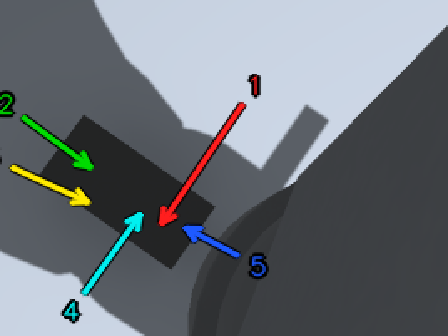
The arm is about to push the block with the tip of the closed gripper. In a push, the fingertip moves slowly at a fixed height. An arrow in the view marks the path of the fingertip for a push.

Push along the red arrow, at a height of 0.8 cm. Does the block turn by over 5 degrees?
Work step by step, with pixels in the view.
The push goes from (242, 105) to (161, 223).
In the view, it goes mostly down.
The center of mass is at (130, 195).
The push's line passes right of the center of mass.
Pushing down, right of the center of mass, turns it clockwise.
Answer: Yes
